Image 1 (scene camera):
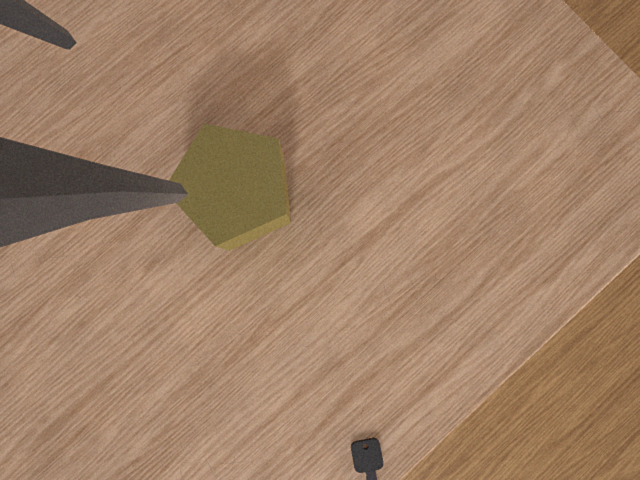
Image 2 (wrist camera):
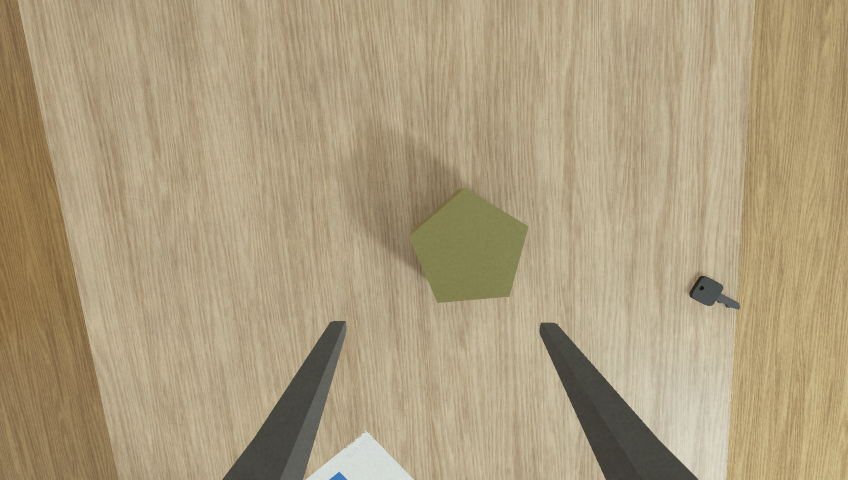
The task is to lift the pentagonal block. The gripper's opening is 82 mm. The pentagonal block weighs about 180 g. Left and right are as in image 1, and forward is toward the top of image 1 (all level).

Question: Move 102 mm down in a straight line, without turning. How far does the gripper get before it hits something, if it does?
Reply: About 91 mm
